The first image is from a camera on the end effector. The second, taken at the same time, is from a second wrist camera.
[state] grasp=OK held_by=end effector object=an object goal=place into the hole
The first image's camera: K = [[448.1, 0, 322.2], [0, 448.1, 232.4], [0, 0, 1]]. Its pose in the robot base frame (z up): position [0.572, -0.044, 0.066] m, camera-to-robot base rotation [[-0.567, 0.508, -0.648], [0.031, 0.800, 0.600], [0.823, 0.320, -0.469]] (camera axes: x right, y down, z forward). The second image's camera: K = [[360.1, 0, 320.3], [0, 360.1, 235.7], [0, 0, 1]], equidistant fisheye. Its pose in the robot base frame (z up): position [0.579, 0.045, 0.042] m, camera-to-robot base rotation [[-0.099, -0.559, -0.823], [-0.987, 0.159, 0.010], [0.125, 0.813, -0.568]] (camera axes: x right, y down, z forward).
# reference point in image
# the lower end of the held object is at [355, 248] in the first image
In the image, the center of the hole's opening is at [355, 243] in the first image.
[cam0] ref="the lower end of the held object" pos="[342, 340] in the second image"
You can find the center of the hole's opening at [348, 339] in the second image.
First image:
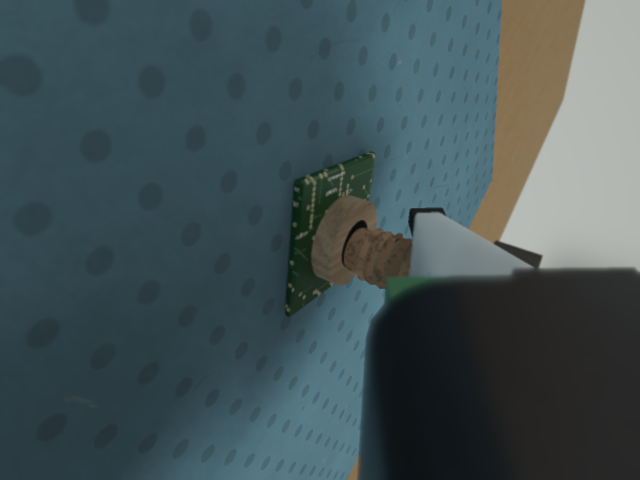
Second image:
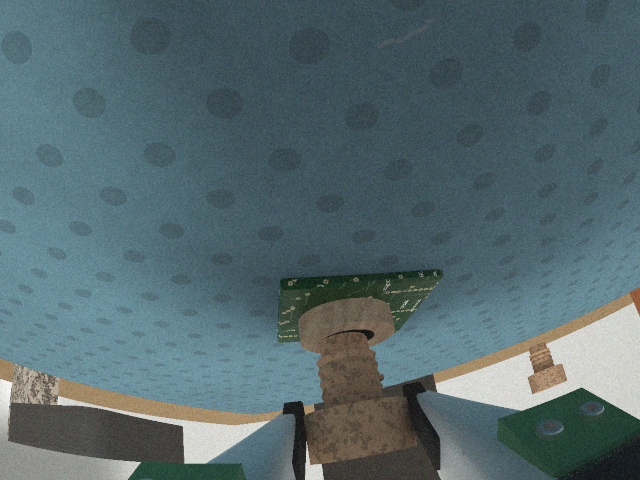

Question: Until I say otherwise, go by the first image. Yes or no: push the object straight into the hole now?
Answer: No. Shift the object 1.3 mm up in the image and 0.9 mm towards the camera. Then push it straight in.
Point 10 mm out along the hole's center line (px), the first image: [383, 255]
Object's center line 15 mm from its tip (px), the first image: [398, 265]
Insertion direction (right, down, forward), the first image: [-0.82, -0.32, 0.47]
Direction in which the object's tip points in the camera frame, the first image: [-0.82, -0.31, 0.49]
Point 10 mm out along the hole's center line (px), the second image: [353, 371]
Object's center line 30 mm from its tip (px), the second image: [361, 442]
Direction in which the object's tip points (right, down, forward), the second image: [-0.14, -0.80, 0.58]
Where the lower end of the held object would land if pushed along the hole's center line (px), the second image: [342, 339]
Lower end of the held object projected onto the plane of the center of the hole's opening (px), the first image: [354, 248]
